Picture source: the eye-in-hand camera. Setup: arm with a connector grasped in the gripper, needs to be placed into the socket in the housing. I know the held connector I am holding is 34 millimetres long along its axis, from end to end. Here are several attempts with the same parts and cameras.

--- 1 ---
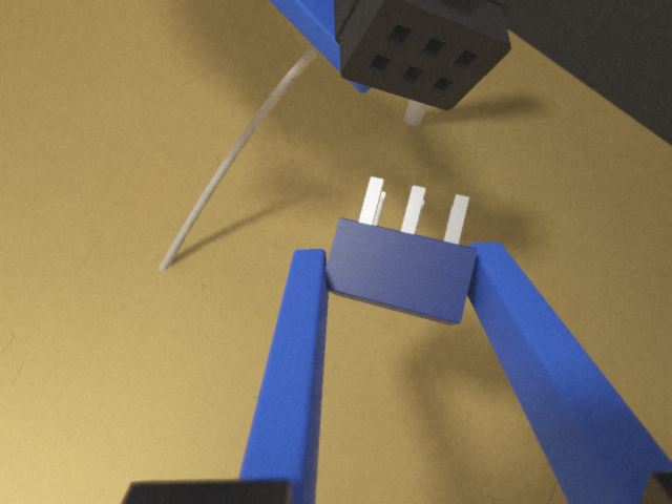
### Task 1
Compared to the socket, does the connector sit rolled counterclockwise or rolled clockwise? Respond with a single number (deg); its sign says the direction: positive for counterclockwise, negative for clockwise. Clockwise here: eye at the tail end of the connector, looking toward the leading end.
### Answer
32

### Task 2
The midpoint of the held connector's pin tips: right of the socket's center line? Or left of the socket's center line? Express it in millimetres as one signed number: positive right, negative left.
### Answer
-5.7
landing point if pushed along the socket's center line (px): (407, 82)
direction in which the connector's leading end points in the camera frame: [0.26, -0.96, 0.13]

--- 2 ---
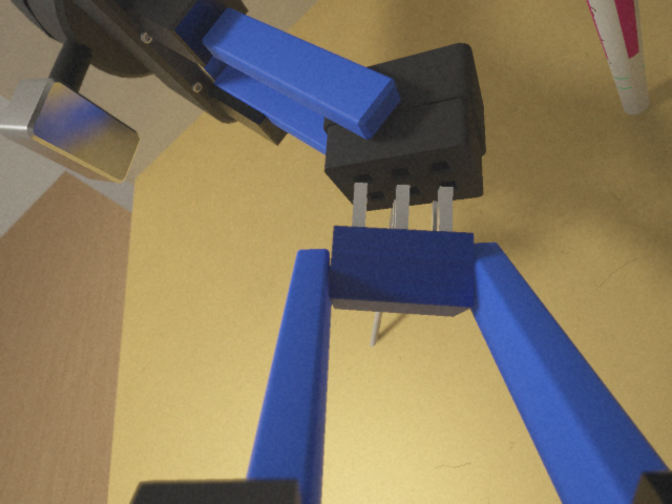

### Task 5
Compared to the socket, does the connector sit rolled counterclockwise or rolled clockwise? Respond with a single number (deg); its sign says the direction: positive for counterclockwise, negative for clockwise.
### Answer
-21

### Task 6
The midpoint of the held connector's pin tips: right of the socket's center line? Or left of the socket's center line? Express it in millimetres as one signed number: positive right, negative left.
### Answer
-1.3
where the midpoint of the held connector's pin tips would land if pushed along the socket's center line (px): (401, 173)
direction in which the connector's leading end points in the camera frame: [0.07, -0.97, 0.23]

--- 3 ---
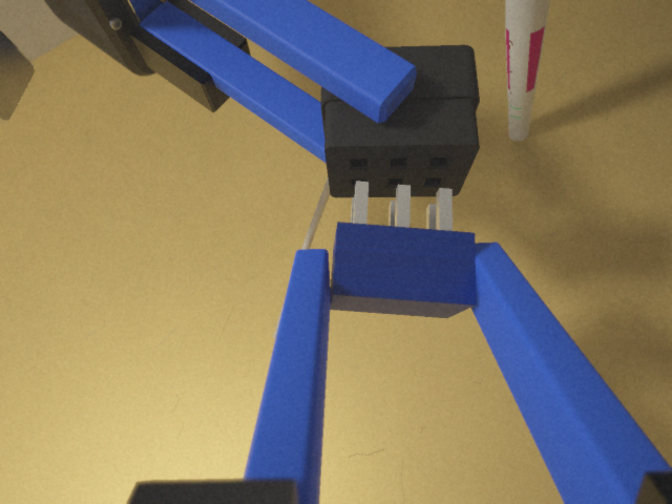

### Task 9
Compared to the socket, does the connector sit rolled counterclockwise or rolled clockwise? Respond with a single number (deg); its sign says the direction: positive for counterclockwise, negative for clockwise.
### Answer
-6

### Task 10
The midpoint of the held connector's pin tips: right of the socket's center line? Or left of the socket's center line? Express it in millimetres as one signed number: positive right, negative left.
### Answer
0.3
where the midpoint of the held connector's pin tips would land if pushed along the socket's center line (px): (398, 170)
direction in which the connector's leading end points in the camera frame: [0.07, -0.96, 0.28]

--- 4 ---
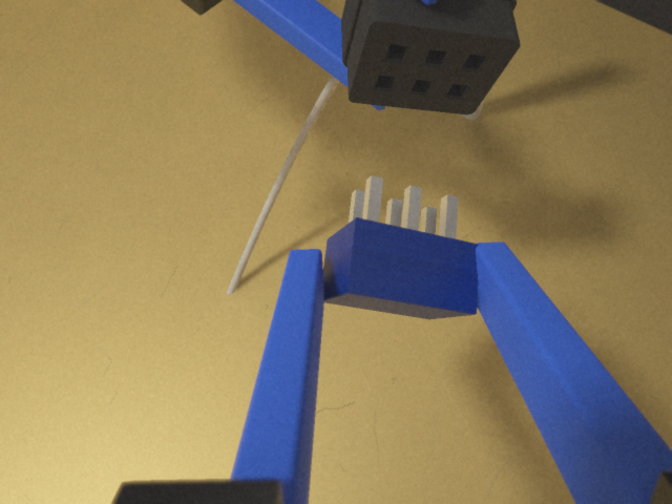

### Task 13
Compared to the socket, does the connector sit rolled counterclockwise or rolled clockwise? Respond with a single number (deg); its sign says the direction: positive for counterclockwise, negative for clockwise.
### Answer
-8

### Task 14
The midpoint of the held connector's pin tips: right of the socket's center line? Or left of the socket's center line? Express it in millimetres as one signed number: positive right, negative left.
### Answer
-11.0
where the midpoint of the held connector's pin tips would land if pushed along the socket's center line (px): (395, 102)
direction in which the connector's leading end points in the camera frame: [0.12, -0.96, 0.24]

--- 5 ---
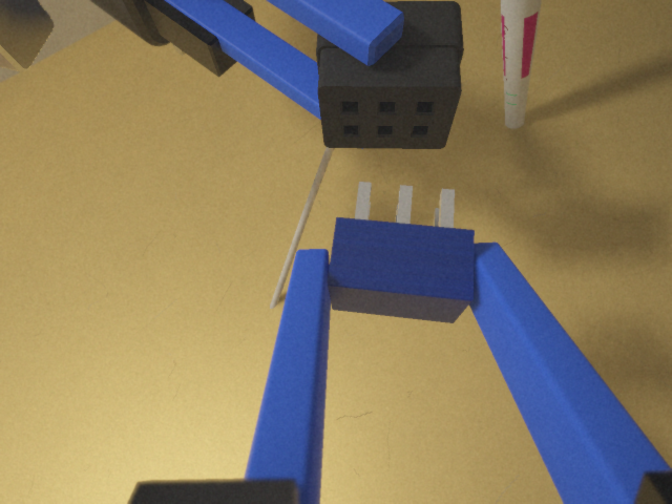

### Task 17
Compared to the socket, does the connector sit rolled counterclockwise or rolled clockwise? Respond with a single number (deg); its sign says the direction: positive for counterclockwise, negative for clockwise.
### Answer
0

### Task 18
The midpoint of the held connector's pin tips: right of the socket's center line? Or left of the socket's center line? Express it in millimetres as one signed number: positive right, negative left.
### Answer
5.5
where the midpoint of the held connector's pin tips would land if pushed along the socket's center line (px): (403, 118)
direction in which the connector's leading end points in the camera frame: [0.13, -0.92, 0.37]

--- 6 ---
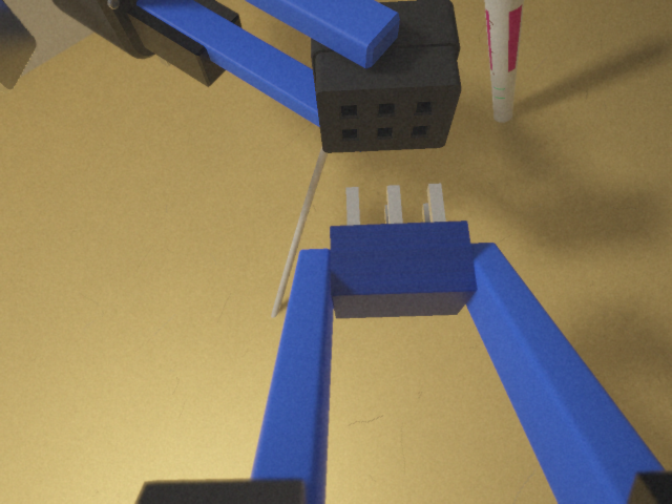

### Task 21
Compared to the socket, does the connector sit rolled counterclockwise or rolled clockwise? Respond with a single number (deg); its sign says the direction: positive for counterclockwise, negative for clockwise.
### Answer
0

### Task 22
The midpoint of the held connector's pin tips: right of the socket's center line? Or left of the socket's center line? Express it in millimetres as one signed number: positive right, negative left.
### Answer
0.0
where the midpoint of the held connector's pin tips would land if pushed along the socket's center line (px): (385, 122)
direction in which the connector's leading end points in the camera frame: [-0.02, -0.93, 0.38]

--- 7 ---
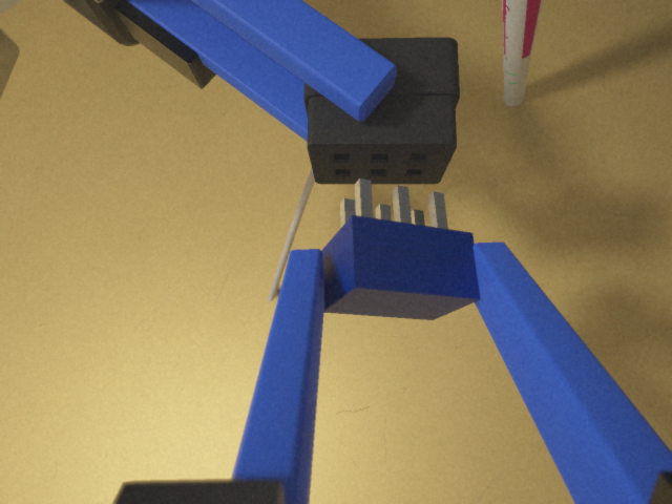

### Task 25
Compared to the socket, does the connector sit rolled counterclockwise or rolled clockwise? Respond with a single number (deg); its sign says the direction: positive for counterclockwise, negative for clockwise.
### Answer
-23

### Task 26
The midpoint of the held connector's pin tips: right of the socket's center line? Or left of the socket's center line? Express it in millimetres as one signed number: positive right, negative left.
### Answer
3.7
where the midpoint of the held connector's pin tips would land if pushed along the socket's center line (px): (390, 159)
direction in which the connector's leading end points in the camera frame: [-0.02, -0.93, 0.38]

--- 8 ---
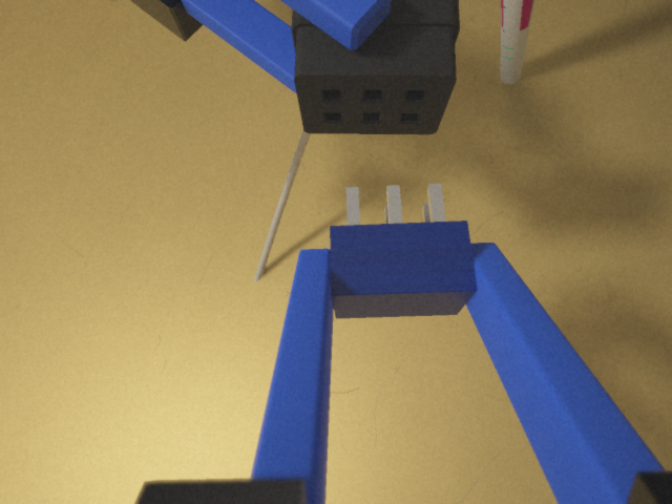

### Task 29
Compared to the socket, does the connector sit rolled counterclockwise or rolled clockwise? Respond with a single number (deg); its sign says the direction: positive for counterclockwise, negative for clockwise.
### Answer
1

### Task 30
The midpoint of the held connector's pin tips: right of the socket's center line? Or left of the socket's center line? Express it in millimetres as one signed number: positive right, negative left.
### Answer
5.9
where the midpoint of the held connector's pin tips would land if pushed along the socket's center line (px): (391, 124)
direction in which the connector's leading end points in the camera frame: [-0.02, -0.93, 0.38]
